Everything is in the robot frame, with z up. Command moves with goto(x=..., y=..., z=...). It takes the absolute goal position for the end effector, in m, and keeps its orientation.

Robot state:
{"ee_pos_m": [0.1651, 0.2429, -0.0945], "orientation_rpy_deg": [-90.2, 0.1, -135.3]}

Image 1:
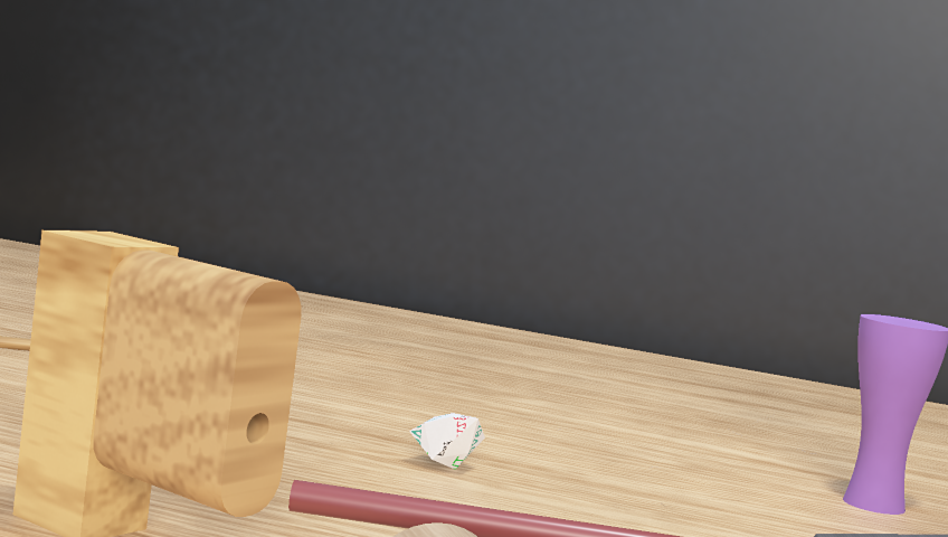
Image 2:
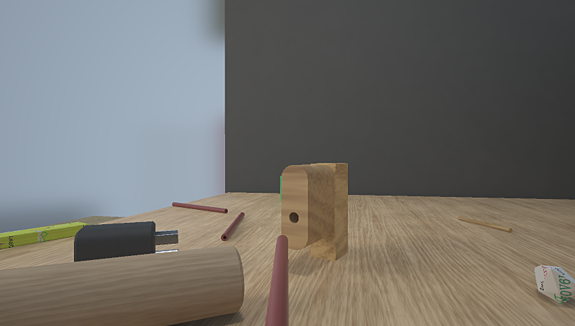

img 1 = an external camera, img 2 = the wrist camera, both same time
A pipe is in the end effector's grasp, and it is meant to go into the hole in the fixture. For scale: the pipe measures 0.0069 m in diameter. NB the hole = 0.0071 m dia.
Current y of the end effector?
0.2429
